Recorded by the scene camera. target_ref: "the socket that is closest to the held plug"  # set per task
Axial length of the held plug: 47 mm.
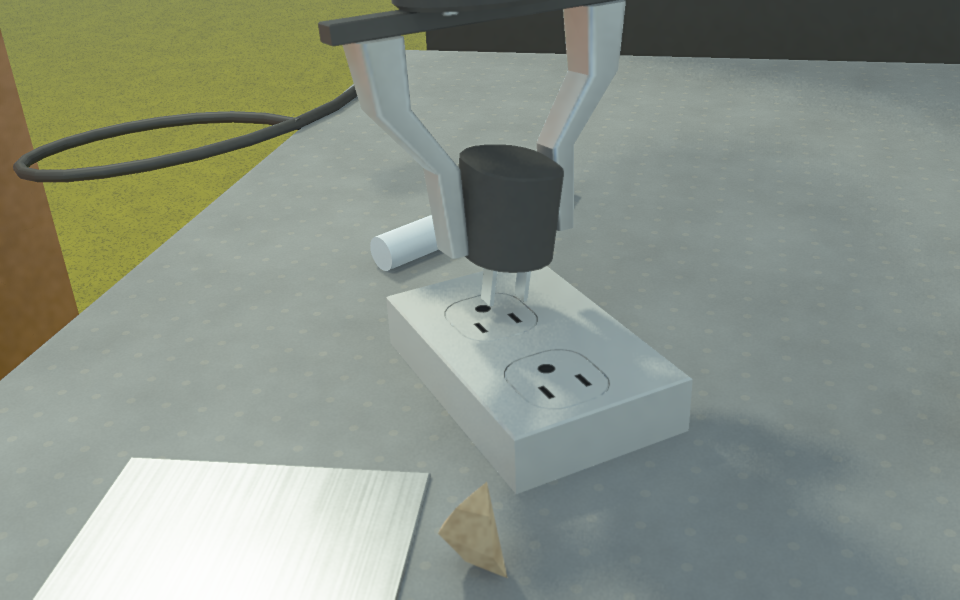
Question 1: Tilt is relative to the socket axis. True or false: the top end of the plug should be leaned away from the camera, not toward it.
False
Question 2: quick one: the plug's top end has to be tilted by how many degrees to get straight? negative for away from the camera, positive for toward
+4°
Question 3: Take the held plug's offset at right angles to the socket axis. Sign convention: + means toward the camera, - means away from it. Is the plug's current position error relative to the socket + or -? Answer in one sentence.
The error is -.
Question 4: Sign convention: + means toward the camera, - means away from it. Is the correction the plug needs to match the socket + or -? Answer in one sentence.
The correction is +.
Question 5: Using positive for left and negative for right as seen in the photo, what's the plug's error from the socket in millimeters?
-2.3 mm
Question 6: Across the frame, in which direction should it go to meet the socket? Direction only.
left
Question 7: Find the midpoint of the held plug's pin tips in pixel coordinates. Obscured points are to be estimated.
[496, 294]
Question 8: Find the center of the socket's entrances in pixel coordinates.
[490, 316]
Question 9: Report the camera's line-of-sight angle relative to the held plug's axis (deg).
65°
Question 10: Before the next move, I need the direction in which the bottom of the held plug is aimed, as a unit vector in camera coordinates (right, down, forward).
[-0.09, 0.90, 0.43]
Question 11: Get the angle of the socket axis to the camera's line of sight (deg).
60°
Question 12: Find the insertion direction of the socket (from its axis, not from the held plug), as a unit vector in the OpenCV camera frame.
[0.04, 0.87, 0.49]
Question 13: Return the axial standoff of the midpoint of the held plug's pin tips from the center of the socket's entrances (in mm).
6.5 mm
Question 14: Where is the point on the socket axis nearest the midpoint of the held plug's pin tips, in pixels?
[490, 299]
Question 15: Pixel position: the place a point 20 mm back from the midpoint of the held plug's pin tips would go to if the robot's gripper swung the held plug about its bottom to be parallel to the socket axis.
[494, 240]
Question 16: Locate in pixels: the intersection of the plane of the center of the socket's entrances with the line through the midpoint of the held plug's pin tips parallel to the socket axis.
[497, 310]
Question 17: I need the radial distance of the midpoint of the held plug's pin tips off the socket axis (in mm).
4.2 mm
